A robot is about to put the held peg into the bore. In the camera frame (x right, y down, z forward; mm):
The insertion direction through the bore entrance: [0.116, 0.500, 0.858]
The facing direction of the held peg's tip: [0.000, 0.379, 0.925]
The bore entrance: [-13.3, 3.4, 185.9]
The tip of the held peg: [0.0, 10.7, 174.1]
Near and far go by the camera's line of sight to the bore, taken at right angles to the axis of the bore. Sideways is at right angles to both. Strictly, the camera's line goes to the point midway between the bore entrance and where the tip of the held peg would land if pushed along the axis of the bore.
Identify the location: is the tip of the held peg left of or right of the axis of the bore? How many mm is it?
Right, 10 mm

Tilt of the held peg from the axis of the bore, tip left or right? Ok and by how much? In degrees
Left, 4 degrees

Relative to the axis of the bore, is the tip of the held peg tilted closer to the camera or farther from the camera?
Farther

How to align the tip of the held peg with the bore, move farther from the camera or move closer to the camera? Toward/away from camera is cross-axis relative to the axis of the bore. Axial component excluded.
Farther
